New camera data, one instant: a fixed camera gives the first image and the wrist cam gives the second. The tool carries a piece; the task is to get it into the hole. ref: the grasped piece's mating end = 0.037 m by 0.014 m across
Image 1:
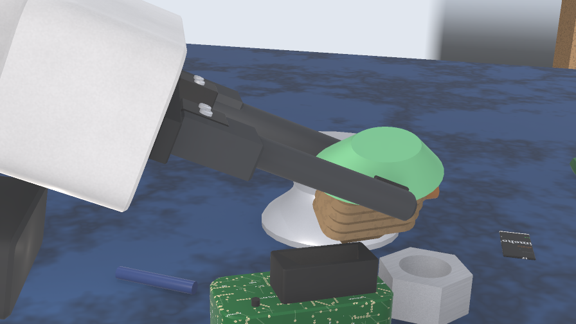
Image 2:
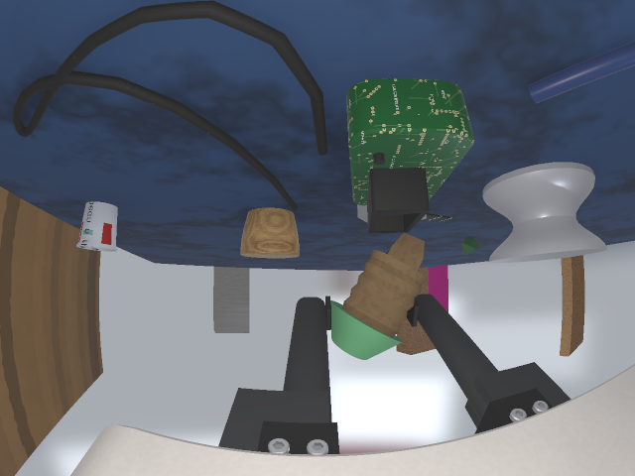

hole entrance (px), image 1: (324, 255)
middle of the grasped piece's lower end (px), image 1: (357, 232)
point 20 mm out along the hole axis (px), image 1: (326, 212)
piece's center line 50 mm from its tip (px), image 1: (382, 157)
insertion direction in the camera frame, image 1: [-0.03, 0.96, 0.29]
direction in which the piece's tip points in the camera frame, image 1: [-0.13, 0.68, 0.72]
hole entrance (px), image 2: (394, 224)
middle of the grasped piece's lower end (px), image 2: (409, 241)
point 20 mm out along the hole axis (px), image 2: (395, 272)
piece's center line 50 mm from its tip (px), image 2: (358, 334)
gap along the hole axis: 4.8 mm
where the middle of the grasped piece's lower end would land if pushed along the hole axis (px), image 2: (409, 231)
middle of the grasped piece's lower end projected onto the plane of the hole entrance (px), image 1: (356, 241)
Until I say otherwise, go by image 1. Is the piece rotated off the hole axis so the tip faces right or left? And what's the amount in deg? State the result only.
left, 9 degrees
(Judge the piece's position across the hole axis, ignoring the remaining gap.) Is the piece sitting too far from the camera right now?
Yes
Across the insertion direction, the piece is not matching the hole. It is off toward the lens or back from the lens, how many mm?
Back from the lens, 16.6 mm.
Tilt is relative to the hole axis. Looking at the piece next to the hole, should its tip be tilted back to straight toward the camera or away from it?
Its tip should be tilted back toward the camera.
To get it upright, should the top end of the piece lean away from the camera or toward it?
away
